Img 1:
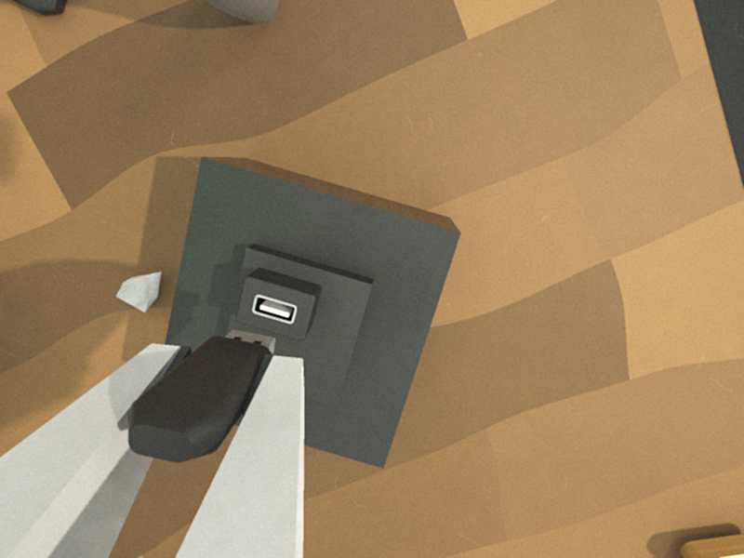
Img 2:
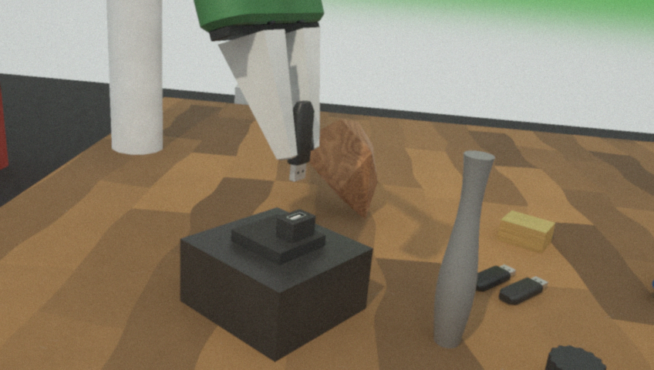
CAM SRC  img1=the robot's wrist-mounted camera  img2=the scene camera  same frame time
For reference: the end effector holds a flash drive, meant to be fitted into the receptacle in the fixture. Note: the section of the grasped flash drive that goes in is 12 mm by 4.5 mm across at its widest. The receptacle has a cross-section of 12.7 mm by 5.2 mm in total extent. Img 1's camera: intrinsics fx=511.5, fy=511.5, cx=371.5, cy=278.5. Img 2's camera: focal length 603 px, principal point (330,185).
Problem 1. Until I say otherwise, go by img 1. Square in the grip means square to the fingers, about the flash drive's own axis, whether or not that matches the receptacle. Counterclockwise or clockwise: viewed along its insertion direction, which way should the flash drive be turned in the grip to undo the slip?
It should be turned counterclockwise in the grip.

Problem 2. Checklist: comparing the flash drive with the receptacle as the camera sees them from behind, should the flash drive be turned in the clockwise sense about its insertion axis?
Yes

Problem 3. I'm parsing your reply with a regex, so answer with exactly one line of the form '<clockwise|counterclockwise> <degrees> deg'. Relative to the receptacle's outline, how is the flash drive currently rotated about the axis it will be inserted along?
counterclockwise 6 deg

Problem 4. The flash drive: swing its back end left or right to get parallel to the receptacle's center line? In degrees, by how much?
Right, 1°

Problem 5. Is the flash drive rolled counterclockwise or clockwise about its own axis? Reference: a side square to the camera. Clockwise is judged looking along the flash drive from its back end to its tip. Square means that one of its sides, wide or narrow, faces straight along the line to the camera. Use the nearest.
Counterclockwise

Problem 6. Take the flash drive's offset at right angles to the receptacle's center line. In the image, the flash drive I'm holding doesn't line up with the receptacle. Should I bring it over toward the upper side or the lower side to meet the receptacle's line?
upper

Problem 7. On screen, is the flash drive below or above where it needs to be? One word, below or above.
below

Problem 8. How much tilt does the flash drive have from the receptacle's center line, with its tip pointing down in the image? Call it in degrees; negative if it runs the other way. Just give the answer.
1
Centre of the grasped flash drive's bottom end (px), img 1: (253,341)
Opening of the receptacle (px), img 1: (274,309)
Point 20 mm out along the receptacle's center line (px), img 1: (256,329)
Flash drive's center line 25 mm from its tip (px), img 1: (219,378)
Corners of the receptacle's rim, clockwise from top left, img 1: (257,296), (295,307), (291,322), (254,311)
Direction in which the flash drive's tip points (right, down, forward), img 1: [0.08, -0.22, 0.97]
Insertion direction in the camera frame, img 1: [0.07, -0.23, 0.97]
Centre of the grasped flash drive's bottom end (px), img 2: (297,179)
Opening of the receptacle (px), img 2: (296,216)
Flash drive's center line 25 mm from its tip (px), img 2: (300,143)
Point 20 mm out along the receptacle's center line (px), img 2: (298,189)
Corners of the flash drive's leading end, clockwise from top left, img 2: (289,180), (299,176), (305,178), (294,181)
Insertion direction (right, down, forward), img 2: [-0.09, 0.94, 0.34]
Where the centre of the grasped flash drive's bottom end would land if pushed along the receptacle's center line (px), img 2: (294,216)
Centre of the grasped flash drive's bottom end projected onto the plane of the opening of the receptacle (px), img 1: (278,312)
